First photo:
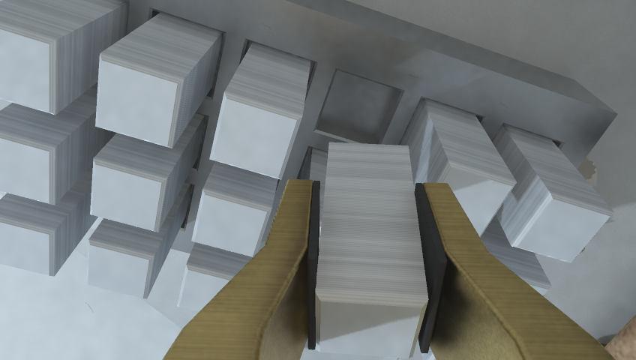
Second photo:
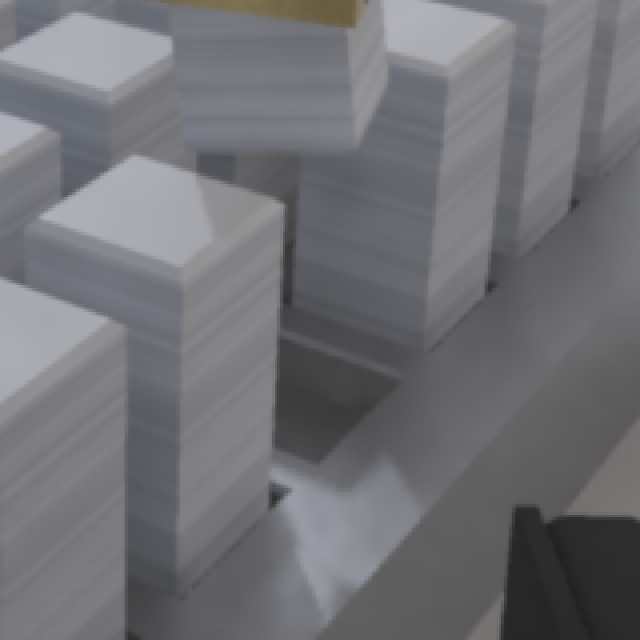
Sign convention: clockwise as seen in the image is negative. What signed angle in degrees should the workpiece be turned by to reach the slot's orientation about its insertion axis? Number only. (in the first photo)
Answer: -17
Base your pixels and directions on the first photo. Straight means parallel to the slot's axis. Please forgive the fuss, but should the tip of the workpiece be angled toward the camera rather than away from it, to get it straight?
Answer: No
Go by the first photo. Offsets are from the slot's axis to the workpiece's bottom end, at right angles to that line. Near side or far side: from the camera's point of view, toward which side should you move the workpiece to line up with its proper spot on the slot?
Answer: Near side
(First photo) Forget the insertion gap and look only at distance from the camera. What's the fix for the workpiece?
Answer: Move it toward the camera.
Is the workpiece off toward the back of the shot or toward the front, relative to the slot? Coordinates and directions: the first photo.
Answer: Toward the back
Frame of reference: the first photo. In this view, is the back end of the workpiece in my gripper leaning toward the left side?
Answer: Yes
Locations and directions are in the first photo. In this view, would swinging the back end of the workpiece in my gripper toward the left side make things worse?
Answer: Yes
